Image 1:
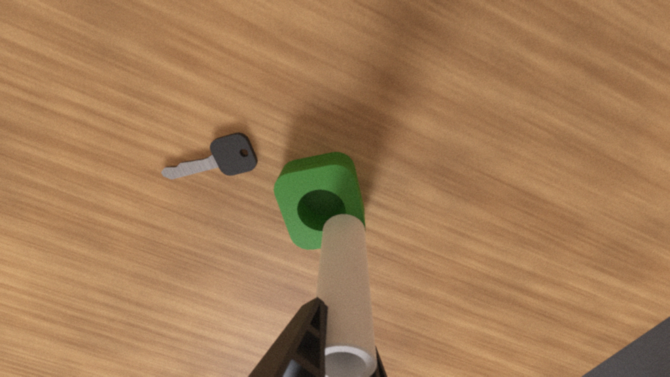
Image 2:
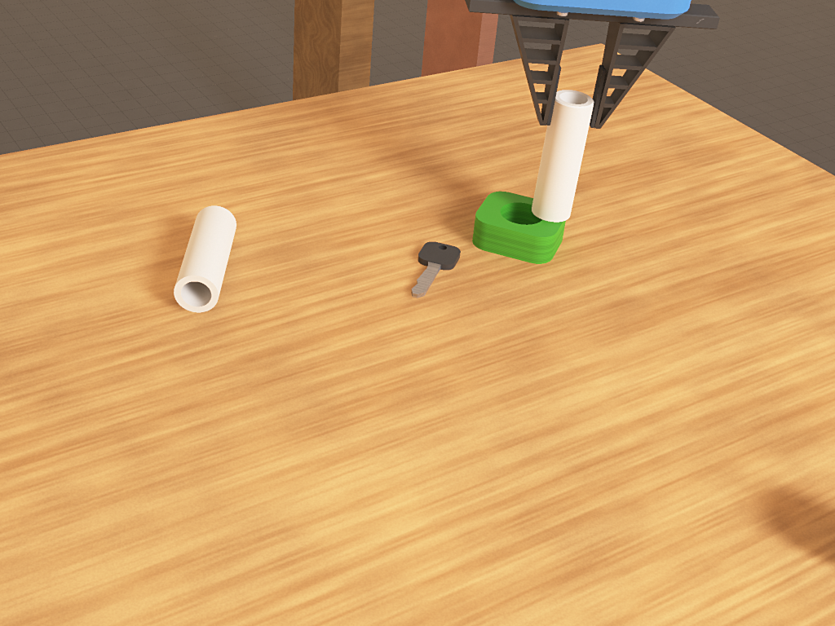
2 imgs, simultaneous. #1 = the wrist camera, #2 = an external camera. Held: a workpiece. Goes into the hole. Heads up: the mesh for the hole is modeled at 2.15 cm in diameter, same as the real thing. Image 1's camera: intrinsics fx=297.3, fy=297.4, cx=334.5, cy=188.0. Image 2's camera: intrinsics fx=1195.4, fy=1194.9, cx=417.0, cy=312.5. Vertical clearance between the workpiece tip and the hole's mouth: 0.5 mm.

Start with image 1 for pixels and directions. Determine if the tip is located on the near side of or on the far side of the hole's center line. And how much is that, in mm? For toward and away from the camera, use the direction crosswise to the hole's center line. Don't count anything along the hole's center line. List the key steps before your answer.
Image 1: tip at (343, 231), hole at (321, 211)
Image 2: tip at (550, 212), hole at (522, 213)
Let g be the gap along the axis, d the offset away from image 1's camera, and s the offset to the right in image 1
s ≈ 11.0 mm
In image 1 it looks 7.4 mm out along the axis: 0.54 g + 0.84 d - 0.07 s = 7.4
In image 2 it looks 2.6 mm out along the axis: 0.87 g - 0.25 d + 0.42 s = 2.6
Solving: g = 0.4 mm, d = 9.5 mm
Final answer: far side, 9.5 mm
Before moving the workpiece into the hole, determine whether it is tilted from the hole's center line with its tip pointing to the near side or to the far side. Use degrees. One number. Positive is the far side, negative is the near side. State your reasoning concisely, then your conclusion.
If it were straight, the workpiece would be seen about 36° from end-on
It's seen about 37° from end-on
Its rear end leans 37 - 36 = 1° to the far side, so its tip points to the near side
Final answer: -1
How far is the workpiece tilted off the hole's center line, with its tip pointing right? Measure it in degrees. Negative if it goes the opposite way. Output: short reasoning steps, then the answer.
Tip at (343, 231)
50 mm back along its center line: (342, 331)
If it were straight, that would be at (339, 328)
The difference has a component of 3.6 px right
At about 3.28 px/mm, that's 3.6 / 3.28 = 1.1 mm
Its rear end leans asin(1.1 / 50) = 1° that way, so its tip points left
Final answer: -1
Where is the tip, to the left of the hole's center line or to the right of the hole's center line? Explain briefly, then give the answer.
Tip at (343, 231), hole at (321, 211)
Gap along the axis ≈ 0.5 mm
Pushed straight in, it lands at (343, 231)
Its miss has a component of 24.6 px right
Scale that way ≈ 2.24 px/mm
Offset = 24.6 / 2.24 = 11.0 mm
Final answer: right
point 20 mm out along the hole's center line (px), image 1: (316, 238)
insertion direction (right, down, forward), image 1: [0.05, -0.46, 0.89]
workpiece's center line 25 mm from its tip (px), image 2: (559, 166)
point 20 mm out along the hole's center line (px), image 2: (527, 177)
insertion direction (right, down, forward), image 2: [-0.08, 0.82, 0.57]
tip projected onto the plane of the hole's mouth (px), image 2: (550, 212)
